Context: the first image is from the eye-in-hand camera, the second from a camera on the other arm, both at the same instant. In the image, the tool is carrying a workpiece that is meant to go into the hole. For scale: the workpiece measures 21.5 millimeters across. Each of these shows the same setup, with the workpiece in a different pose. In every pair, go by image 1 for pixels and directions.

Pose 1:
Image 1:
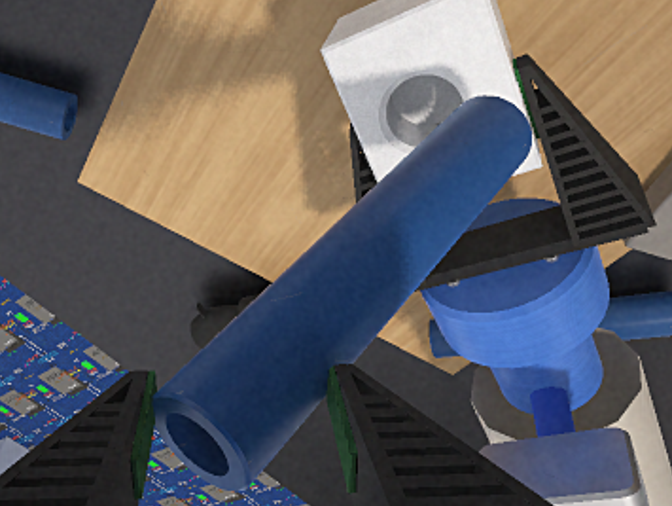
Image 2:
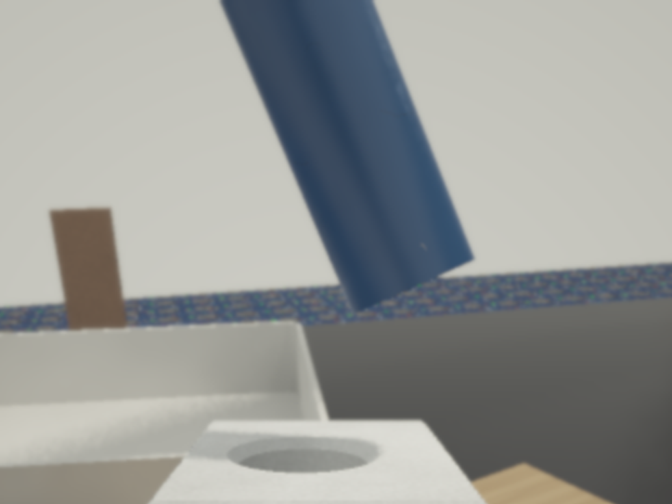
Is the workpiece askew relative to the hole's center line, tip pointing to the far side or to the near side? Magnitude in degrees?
near side, 5 degrees
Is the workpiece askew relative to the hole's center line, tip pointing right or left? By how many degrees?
right, 24 degrees
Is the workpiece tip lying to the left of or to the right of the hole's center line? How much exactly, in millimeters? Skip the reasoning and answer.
right, 17.6 mm
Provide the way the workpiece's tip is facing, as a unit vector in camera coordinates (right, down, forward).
[0.62, -0.56, 0.55]

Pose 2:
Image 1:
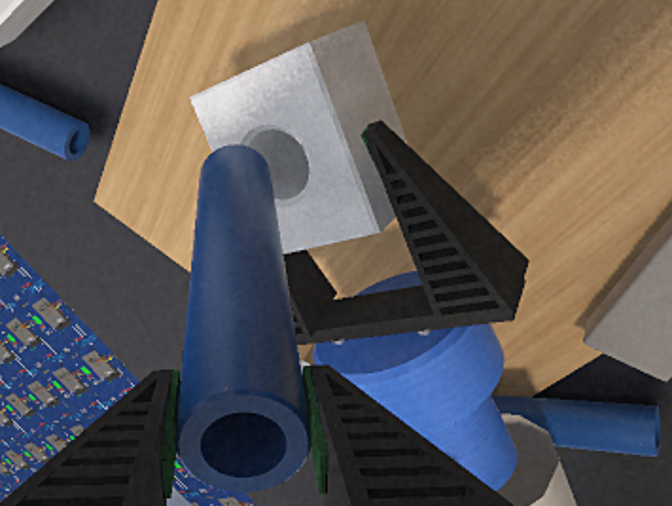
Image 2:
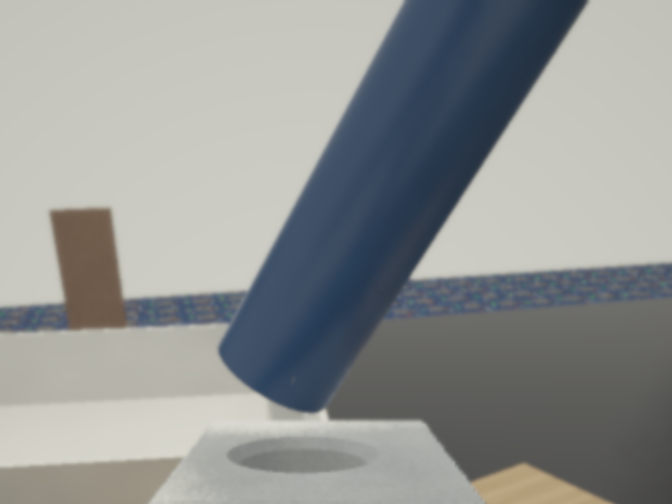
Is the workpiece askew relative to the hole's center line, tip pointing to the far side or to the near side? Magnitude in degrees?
far side, 29 degrees
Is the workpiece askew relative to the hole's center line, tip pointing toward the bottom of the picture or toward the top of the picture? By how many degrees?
up, 19 degrees
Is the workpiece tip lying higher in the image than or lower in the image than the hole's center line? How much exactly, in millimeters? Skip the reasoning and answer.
higher, 3.0 mm
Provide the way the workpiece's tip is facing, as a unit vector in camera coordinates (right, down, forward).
[-0.01, -0.50, 0.87]

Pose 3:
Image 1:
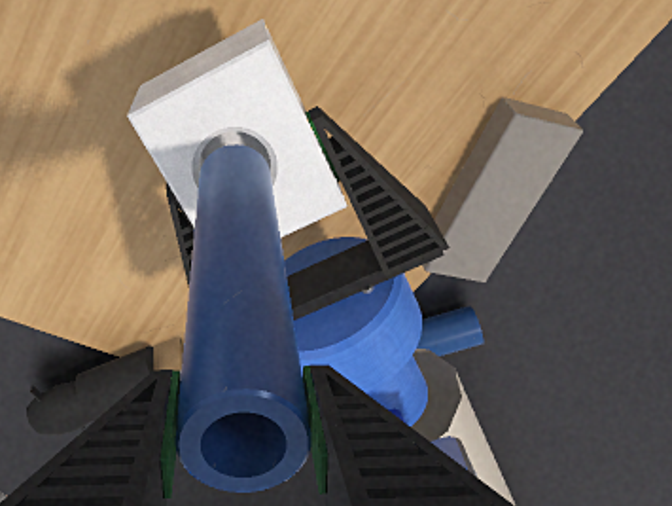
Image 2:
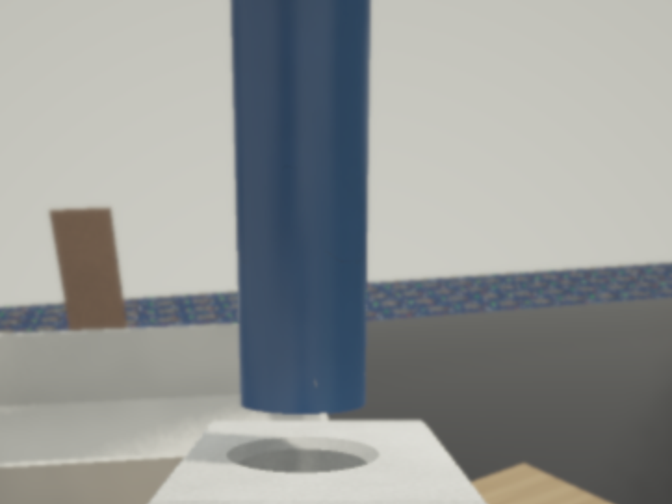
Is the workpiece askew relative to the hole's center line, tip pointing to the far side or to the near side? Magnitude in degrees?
0 degrees
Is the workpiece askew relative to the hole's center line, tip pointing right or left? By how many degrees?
0 degrees
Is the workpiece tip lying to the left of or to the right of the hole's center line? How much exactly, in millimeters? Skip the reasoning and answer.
0.0 mm
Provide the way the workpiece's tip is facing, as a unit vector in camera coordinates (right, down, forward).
[-0.01, -0.50, 0.87]

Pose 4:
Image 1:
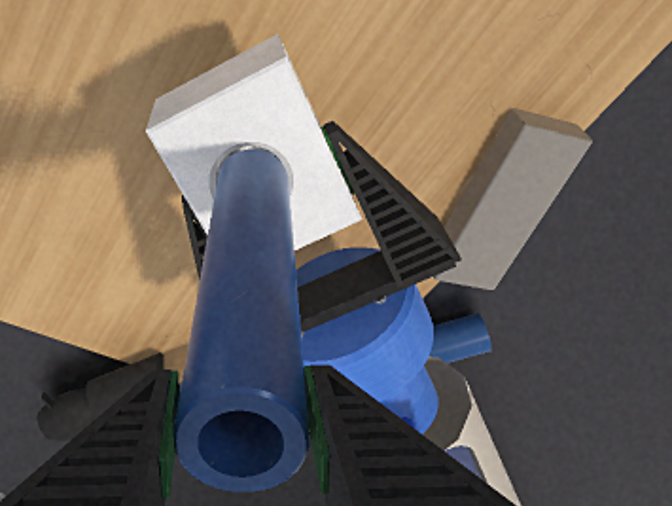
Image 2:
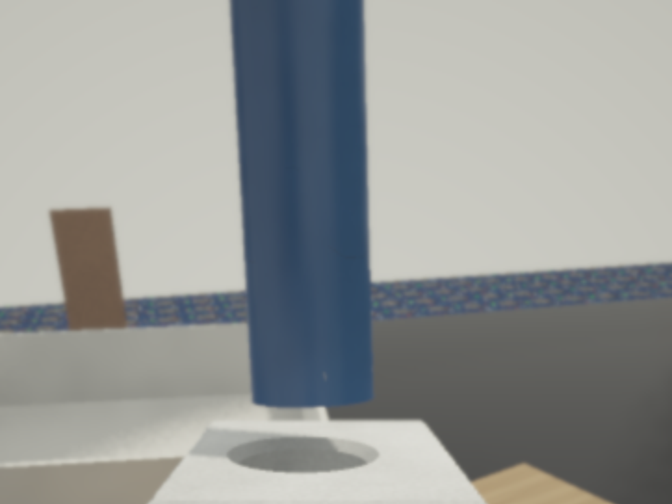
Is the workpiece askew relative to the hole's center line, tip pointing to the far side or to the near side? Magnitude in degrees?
far side, 1 degree
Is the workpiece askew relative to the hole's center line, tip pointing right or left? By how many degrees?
right, 3 degrees
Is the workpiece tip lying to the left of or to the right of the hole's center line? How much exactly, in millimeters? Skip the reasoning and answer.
right, 0.5 mm
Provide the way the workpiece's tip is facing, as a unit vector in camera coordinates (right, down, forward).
[0.04, -0.49, 0.87]

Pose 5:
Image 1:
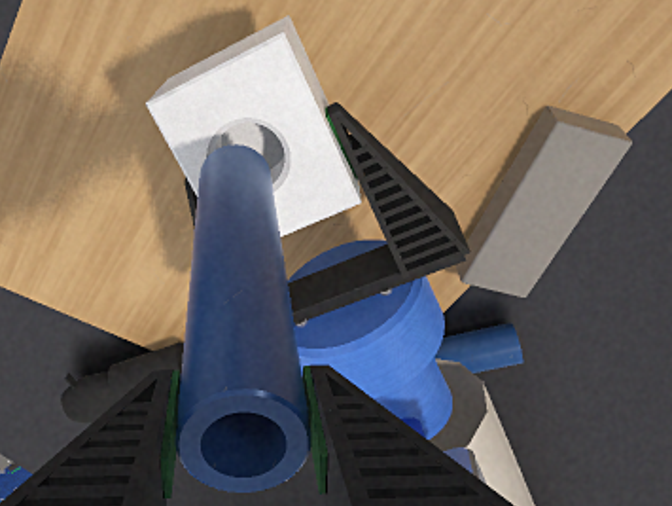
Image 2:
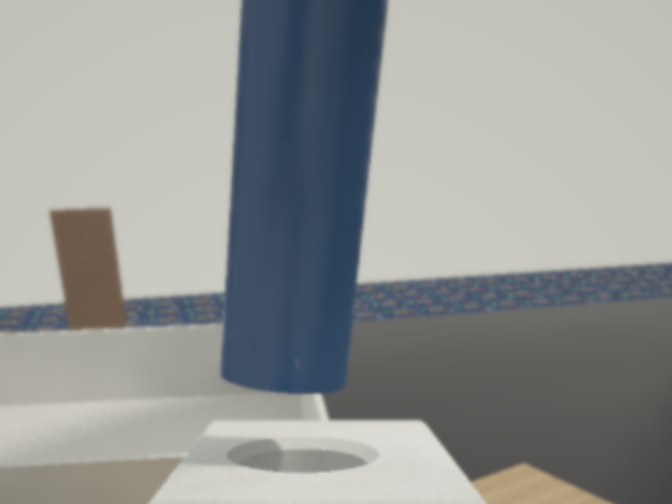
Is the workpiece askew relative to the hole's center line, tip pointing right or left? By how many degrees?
left, 7 degrees
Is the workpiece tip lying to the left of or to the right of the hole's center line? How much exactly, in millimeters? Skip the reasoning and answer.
left, 2.1 mm
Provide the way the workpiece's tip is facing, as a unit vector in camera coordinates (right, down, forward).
[-0.01, -0.50, 0.87]

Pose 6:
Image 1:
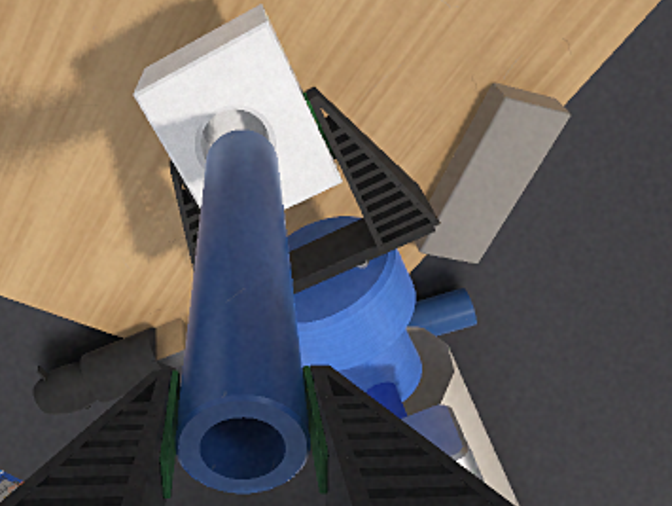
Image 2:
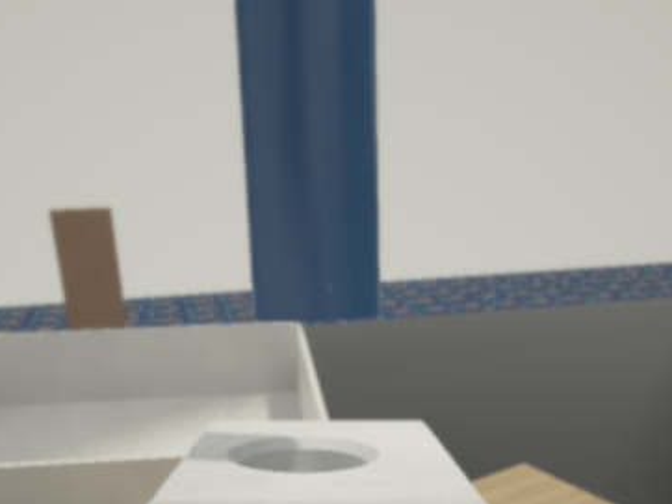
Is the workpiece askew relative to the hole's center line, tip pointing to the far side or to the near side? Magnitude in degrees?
near side, 3 degrees
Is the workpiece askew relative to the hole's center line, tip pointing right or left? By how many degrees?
right, 1 degree
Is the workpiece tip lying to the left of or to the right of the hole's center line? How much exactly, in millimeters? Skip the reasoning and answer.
right, 1.8 mm
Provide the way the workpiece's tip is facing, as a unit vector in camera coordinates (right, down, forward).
[0.01, -0.54, 0.84]
